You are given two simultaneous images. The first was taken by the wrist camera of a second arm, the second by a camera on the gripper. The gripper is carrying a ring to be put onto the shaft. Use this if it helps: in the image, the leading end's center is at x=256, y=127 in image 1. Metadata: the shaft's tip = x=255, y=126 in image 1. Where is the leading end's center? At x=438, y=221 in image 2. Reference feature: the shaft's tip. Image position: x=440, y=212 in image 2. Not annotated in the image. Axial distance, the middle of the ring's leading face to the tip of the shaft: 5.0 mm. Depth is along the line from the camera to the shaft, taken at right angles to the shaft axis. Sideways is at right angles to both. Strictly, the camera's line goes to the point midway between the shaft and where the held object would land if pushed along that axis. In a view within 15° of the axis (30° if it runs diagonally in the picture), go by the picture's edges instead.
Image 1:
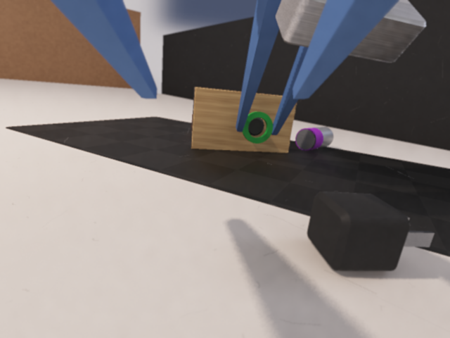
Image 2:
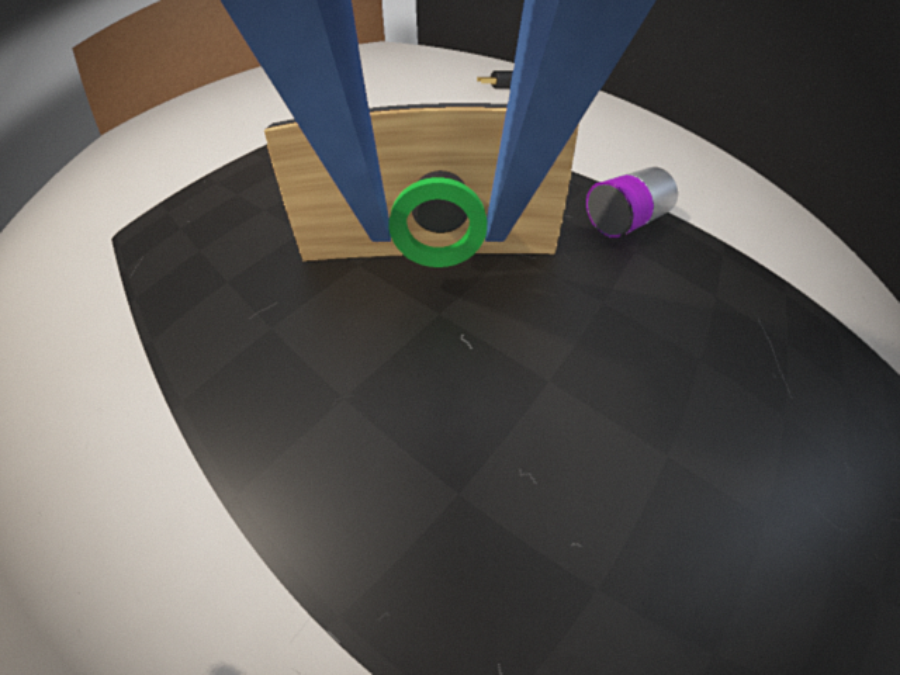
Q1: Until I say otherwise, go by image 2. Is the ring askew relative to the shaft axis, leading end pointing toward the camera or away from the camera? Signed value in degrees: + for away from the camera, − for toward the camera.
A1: 3
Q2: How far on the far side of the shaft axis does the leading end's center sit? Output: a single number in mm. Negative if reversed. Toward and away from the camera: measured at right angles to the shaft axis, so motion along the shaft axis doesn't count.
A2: 0.1
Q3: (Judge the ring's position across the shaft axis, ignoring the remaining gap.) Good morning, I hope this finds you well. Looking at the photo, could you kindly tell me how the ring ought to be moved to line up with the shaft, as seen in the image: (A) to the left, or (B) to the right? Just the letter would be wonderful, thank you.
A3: B
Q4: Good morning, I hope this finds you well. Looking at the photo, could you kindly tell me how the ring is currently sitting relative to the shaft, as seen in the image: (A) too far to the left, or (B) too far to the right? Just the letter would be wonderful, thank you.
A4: A
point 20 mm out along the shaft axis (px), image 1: x=263, y=130
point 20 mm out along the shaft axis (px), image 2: x=441, y=249
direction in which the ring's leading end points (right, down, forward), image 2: [0.01, -0.73, 0.68]
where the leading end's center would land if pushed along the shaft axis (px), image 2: x=438, y=213
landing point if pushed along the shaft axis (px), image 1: x=254, y=126
